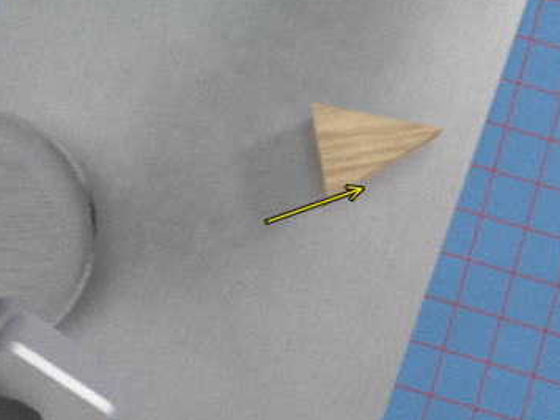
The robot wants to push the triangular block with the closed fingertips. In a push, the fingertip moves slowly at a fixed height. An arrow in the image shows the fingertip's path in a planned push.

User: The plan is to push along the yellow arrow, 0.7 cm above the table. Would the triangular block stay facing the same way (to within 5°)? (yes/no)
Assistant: no
